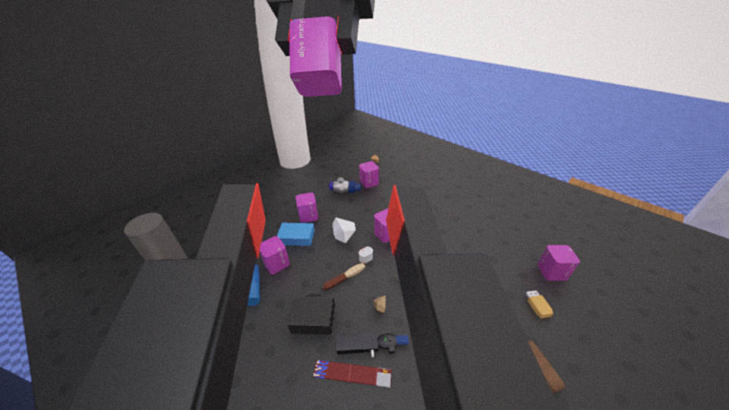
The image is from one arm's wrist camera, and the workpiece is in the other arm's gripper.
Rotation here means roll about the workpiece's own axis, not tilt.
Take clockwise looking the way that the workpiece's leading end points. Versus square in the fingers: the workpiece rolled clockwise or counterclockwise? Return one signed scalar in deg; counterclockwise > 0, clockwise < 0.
6.3
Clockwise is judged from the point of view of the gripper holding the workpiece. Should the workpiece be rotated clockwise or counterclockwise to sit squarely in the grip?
clockwise
